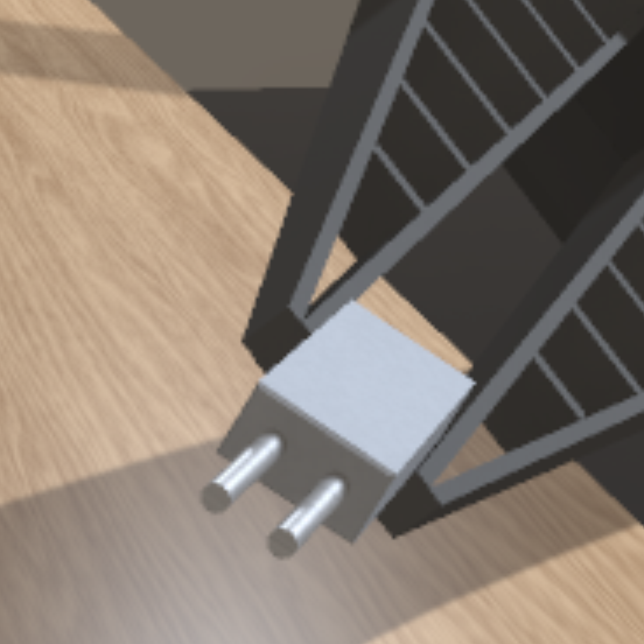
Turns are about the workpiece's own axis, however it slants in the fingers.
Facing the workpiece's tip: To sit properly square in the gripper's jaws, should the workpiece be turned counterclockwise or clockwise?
clockwise
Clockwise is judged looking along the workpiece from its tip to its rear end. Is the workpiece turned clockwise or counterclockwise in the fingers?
counterclockwise
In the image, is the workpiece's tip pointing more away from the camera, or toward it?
toward
